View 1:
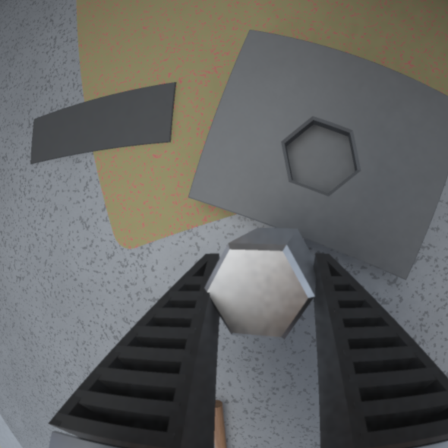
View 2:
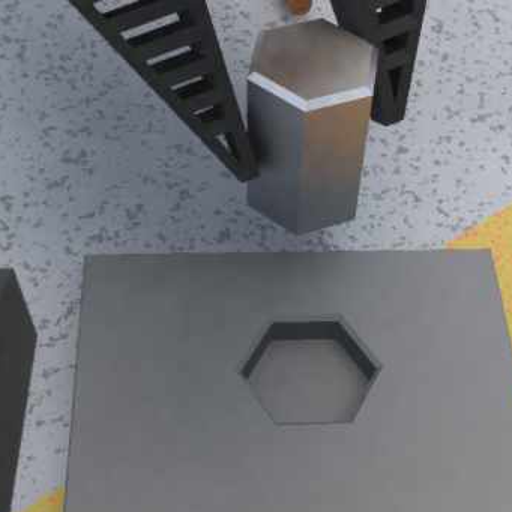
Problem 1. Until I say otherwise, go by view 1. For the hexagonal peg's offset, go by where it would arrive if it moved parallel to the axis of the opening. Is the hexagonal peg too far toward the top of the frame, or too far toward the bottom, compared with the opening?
Too far toward the bottom
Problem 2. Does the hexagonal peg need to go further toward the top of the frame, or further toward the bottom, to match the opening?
Further toward the top
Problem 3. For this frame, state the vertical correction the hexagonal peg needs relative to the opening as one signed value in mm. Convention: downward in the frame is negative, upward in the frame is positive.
+35 mm
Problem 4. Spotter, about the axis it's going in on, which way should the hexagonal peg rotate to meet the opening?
Clockwise
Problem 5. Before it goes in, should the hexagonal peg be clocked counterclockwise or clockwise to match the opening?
clockwise
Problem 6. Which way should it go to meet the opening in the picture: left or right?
Right
